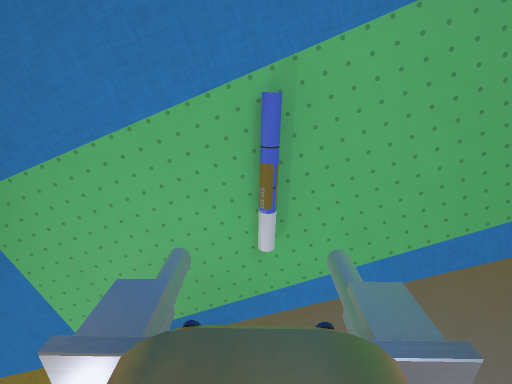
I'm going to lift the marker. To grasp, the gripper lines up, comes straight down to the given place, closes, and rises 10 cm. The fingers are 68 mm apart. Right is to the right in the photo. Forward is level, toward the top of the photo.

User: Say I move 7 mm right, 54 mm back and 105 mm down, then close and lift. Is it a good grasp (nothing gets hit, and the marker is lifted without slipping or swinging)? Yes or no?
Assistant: Yes
